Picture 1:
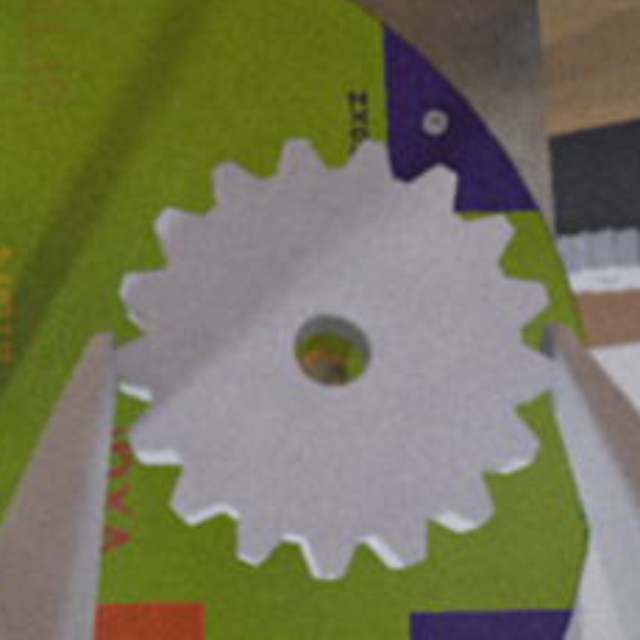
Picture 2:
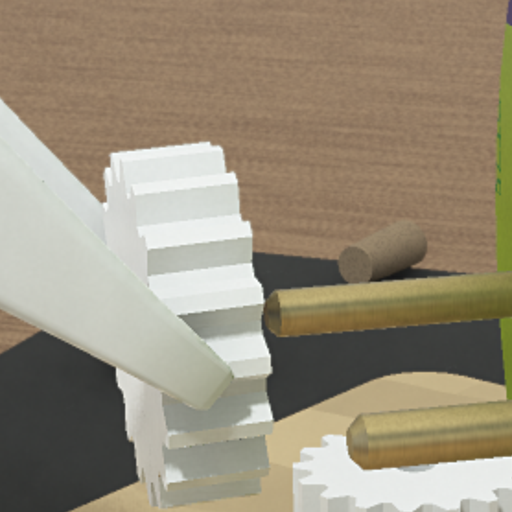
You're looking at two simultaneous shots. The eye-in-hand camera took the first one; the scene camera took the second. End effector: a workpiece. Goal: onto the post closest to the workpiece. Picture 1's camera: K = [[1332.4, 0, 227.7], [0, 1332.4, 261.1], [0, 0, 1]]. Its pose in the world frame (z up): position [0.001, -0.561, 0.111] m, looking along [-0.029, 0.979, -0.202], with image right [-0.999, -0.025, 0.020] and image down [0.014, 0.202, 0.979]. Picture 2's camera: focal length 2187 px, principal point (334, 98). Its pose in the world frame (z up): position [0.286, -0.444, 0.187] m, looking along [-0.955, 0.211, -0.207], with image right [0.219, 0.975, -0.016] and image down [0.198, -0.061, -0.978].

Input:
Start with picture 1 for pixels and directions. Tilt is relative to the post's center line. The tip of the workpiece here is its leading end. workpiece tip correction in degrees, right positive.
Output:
-2
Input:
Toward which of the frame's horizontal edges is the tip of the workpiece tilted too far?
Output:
Toward the bottom edge
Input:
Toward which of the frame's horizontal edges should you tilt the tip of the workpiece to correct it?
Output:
Toward the top edge
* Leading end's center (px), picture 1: (326, 368)
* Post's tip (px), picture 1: (322, 373)
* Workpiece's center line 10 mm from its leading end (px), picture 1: (330, 354)
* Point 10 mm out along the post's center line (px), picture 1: (329, 363)
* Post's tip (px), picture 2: (266, 314)
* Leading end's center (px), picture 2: (231, 317)
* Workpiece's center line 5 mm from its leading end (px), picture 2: (197, 322)
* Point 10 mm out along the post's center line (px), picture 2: (198, 320)
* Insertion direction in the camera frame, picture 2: [0.98, -0.06, 0.21]
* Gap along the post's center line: 5.2 mm
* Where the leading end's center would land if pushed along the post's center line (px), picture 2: (266, 314)
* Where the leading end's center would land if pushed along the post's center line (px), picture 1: (322, 373)
